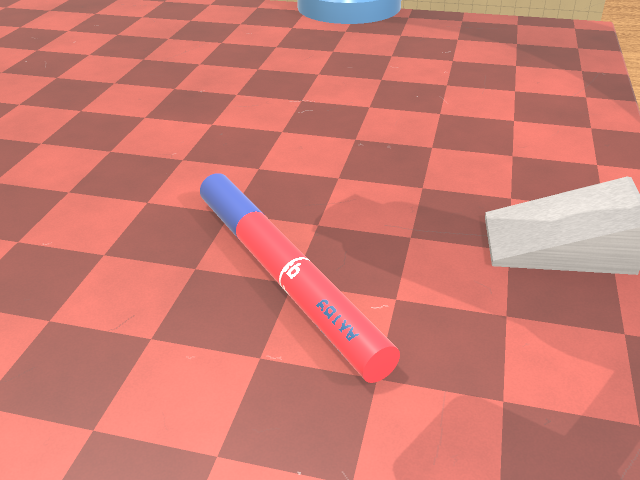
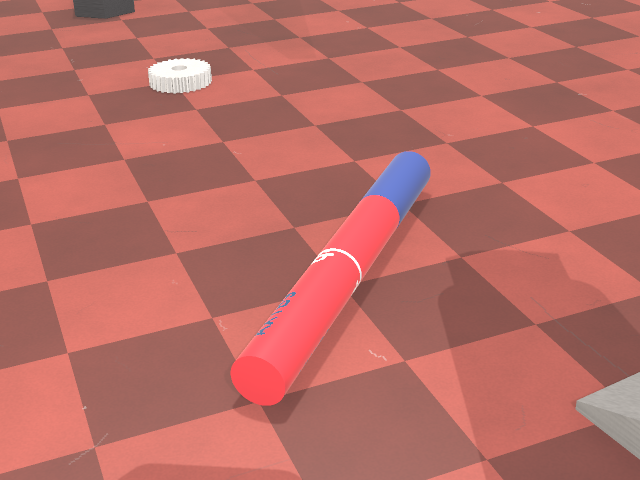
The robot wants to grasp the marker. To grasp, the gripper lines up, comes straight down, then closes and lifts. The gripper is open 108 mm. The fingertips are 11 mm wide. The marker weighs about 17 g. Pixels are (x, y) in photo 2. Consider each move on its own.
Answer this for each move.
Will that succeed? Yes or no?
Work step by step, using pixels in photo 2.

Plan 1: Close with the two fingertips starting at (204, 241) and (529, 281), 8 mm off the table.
Way in: clear.
The fingers overlap it by 8 mm from their tips.
Width at the pads: 16 mm
Once gripped, the pads press on it about 5° from head-on.
Weight: about 17 g
Center of mass: (349, 255), 3 mm horizontally from the middle of where it's gripped
The pads can hold that.
Answer: Yes

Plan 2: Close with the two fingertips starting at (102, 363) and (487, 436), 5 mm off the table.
Way in: clear.
The fingers overlap it by 11 mm from their tips.
Width at the pads: 15 mm
Once gripped, the pads press on it head-on.
Weight: about 17 g
Center of mass: (349, 255), 69 mm horizontally from the middle of where it's gripped
The pads can hold that.
Answer: Yes
